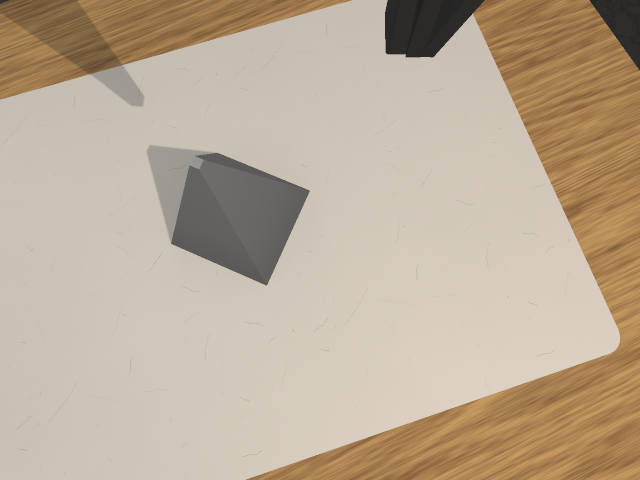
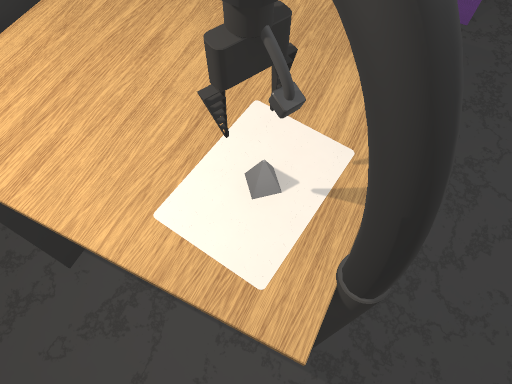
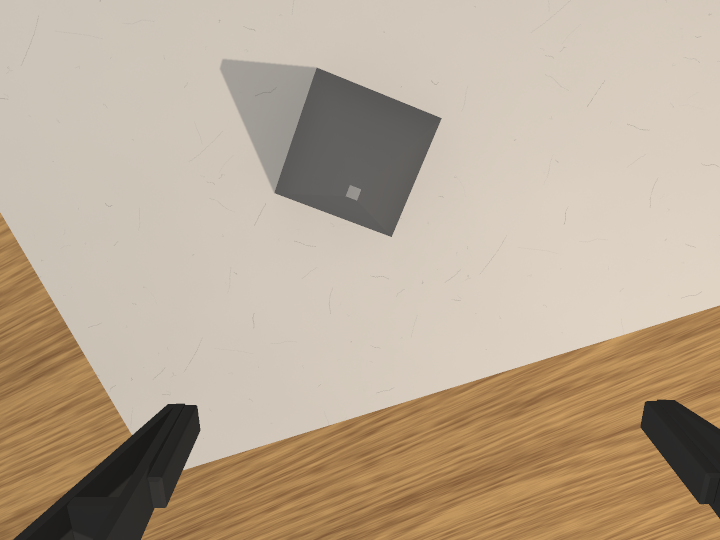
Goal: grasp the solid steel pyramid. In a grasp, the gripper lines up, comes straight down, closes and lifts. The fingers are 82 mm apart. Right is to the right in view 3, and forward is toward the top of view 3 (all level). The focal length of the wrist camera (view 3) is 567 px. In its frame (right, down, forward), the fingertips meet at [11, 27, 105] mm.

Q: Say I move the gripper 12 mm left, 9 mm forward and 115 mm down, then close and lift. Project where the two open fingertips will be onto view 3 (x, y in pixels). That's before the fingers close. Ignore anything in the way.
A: [248, 216] and [469, 213]

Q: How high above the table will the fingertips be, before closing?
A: 58 mm

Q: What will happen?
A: It slips out as the fingers close.
